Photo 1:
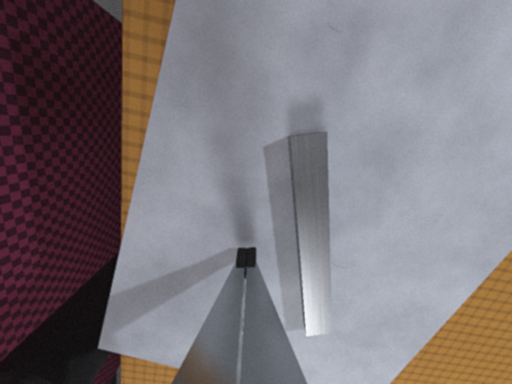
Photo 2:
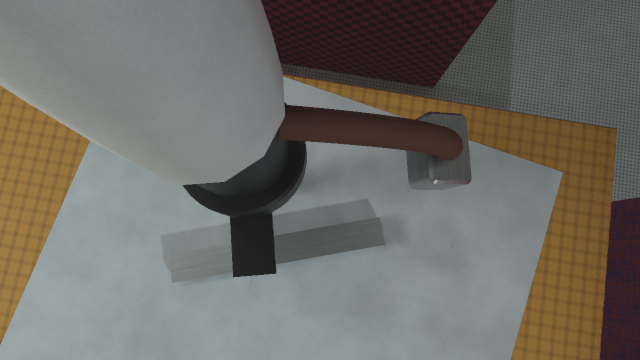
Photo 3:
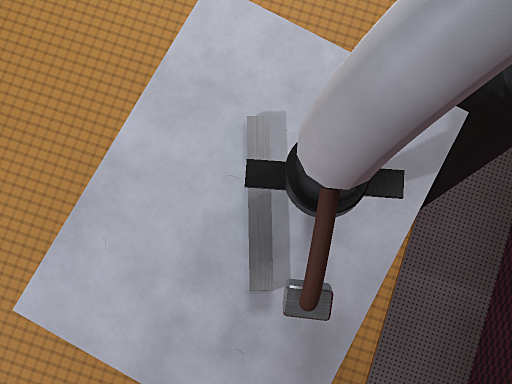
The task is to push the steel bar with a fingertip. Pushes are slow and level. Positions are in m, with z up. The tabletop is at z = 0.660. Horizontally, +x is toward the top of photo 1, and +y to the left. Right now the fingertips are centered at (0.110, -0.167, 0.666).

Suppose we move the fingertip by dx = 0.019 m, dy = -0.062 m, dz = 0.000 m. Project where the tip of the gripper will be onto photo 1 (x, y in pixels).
(326, 230)

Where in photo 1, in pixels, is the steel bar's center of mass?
(312, 247)

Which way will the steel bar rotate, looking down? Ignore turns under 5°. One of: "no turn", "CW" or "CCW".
CW
